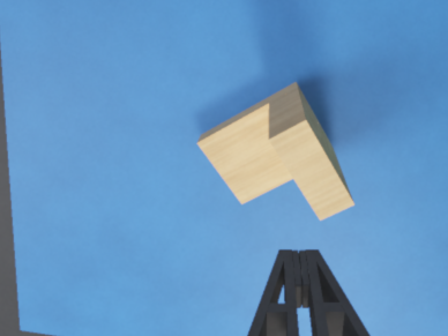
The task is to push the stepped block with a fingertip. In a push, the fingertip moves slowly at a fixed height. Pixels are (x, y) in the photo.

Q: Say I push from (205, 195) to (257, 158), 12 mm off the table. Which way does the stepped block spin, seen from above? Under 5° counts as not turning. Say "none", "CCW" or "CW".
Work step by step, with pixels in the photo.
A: In the photo, it goes mostly right.
The center of mass is at (287, 147). Projected to the push's height, it's at (286, 138).
The push's line passes through the center of mass.
Pushing right, through the center of mass, slides it with almost no turn.
Answer: none
